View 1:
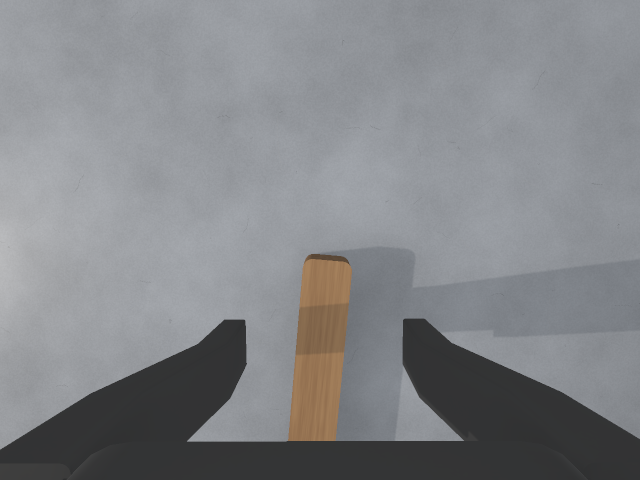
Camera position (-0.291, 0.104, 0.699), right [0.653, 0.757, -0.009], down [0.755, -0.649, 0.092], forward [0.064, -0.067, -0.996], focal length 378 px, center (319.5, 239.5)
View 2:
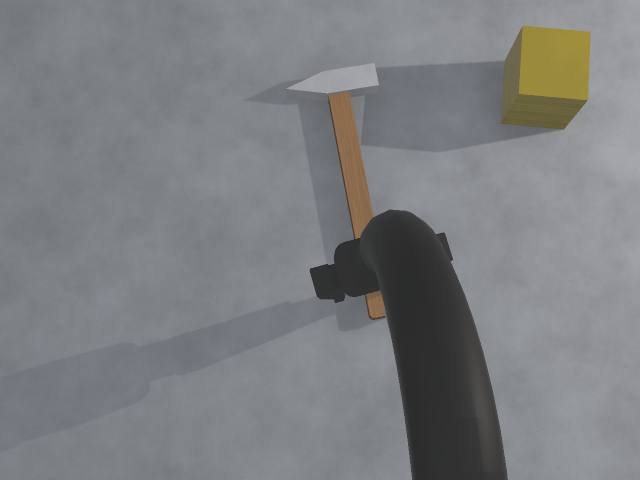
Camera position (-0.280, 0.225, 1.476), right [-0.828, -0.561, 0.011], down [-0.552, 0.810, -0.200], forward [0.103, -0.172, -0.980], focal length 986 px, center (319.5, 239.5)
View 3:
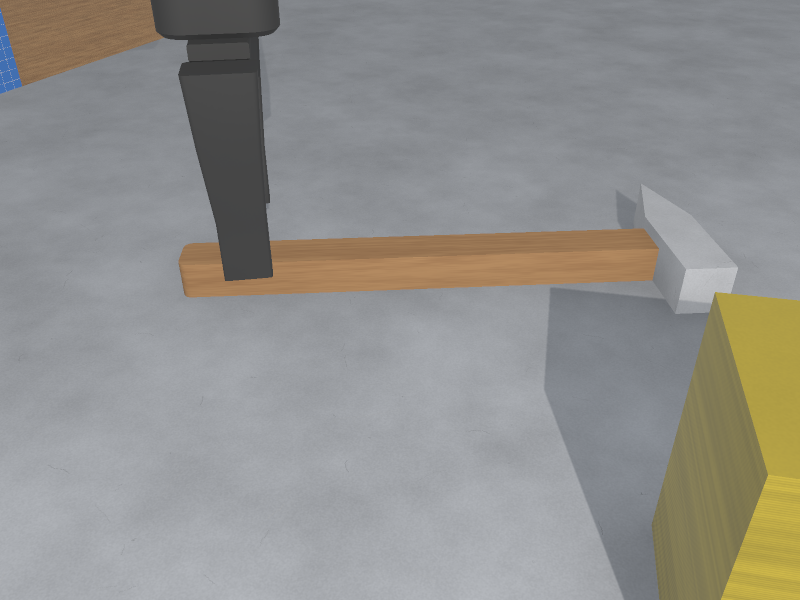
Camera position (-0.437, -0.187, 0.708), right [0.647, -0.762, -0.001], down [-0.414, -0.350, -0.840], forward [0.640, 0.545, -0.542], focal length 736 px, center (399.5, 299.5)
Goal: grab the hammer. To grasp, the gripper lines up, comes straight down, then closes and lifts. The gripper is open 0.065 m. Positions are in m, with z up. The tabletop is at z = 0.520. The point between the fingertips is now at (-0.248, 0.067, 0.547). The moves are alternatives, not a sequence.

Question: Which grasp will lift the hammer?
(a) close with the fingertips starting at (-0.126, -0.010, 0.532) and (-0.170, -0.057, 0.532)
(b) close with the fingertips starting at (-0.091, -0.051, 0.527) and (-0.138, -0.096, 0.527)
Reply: (a)
